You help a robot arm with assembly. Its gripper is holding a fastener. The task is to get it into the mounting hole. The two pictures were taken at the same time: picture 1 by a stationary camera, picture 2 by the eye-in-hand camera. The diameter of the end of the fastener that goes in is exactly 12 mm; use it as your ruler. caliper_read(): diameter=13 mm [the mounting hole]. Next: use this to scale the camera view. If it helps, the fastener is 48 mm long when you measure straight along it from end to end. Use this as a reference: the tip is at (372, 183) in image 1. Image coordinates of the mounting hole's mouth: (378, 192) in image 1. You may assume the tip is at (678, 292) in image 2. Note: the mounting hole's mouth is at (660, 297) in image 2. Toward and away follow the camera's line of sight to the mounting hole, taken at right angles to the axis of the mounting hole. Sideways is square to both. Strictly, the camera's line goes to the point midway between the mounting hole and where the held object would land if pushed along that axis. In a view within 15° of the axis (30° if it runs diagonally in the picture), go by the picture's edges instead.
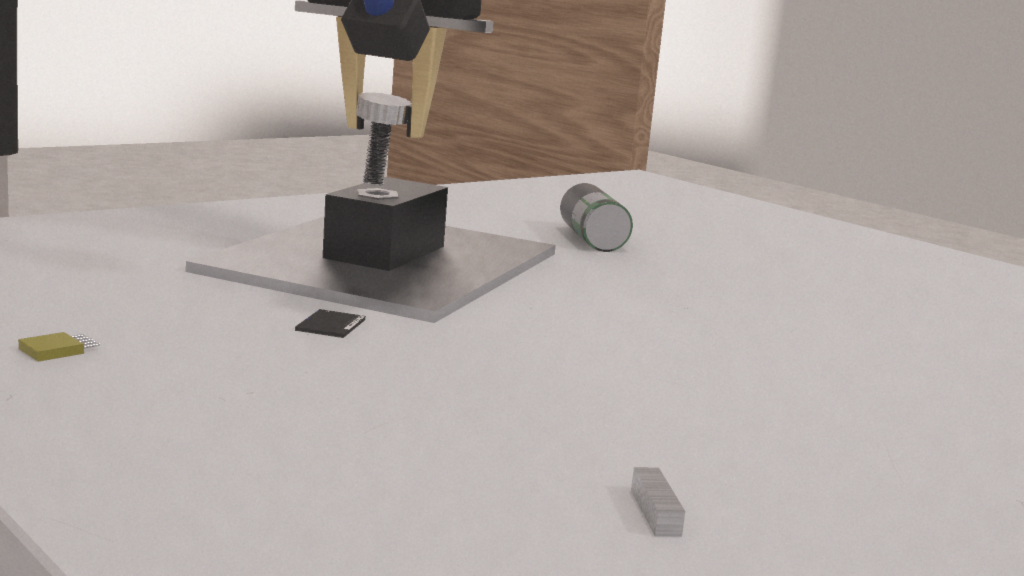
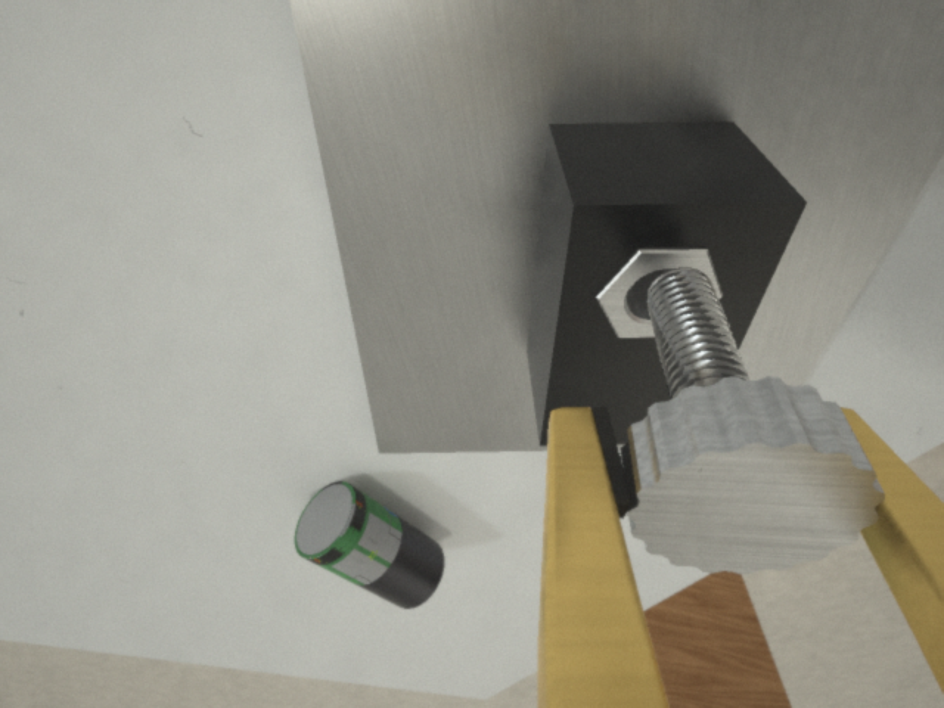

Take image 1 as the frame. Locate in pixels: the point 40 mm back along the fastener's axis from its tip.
(383, 112)
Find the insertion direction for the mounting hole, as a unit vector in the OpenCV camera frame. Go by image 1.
[-0.09, 0.96, 0.27]
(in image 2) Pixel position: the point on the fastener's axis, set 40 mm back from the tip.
(733, 467)
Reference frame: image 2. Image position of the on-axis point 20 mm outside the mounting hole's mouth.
(690, 368)
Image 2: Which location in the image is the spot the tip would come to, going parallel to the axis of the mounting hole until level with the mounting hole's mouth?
(669, 273)
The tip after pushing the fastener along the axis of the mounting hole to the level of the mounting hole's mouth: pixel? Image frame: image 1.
(372, 194)
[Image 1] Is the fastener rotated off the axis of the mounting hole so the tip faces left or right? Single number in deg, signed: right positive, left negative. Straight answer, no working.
-5
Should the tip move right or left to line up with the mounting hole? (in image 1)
Right
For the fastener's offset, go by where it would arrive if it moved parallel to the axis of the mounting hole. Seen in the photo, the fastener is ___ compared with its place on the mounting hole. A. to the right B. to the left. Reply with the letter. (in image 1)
B
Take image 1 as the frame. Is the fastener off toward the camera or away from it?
toward
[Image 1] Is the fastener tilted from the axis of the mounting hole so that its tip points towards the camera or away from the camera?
Away
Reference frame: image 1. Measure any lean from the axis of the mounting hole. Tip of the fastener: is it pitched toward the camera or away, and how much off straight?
Away, 5°
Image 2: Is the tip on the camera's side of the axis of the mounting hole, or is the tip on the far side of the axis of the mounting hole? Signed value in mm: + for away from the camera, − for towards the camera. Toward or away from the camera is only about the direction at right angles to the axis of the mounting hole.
-5
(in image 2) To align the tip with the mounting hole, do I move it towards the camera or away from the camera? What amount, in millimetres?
Away, 5 mm
